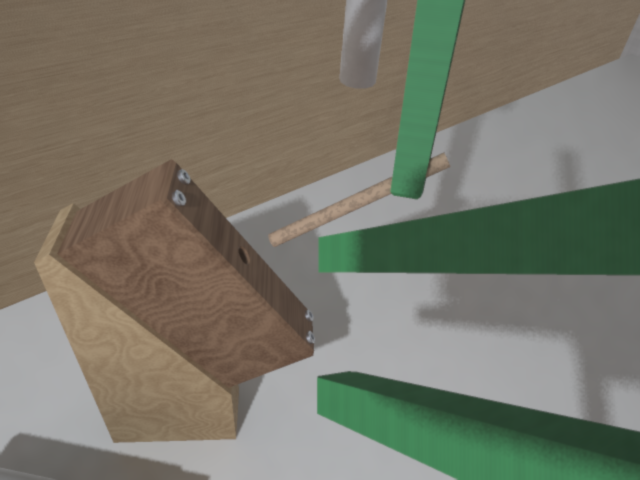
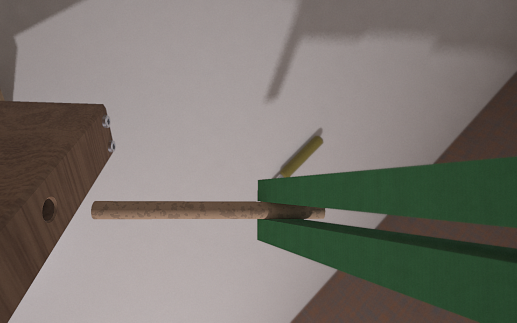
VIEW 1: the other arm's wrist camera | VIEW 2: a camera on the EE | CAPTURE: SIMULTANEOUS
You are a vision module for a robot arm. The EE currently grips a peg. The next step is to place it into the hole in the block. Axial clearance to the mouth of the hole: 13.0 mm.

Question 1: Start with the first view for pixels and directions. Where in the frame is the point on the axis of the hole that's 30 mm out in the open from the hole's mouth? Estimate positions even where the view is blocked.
(312, 224)
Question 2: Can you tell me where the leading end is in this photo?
(272, 240)
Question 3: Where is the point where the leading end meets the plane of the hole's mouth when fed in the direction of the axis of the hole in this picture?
(243, 253)
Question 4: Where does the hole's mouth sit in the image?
(244, 255)
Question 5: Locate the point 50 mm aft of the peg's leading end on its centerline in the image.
(394, 183)
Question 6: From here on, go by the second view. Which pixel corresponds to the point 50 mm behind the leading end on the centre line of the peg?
(261, 210)
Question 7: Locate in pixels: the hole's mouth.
(50, 209)
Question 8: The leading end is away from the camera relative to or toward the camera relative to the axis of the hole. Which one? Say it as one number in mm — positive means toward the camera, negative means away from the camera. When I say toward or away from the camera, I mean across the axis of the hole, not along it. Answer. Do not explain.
0.7
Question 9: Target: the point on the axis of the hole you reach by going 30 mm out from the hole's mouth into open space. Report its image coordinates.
(154, 209)
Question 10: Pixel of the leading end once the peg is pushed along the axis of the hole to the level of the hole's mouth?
(48, 210)
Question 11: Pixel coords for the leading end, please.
(94, 210)
